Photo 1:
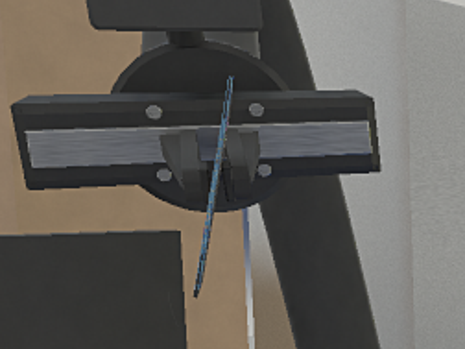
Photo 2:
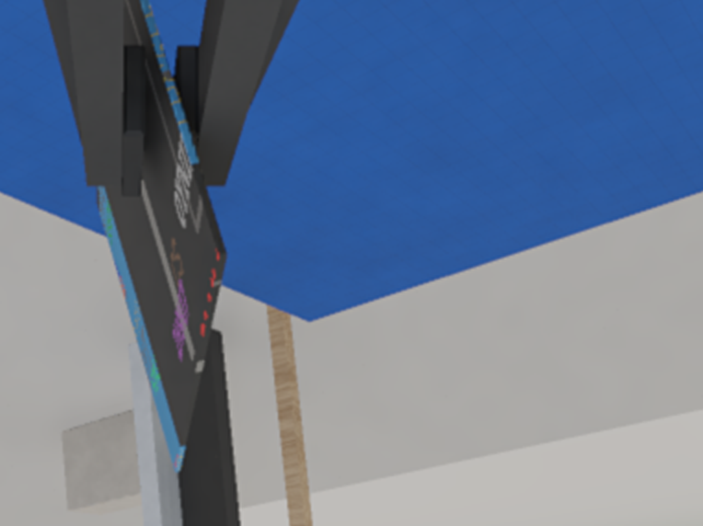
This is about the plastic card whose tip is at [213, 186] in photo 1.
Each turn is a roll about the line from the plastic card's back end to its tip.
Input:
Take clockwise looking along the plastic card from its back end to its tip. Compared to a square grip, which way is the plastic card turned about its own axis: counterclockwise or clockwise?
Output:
counterclockwise

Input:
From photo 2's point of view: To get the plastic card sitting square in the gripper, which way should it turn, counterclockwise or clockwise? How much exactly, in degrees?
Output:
clockwise, 15°
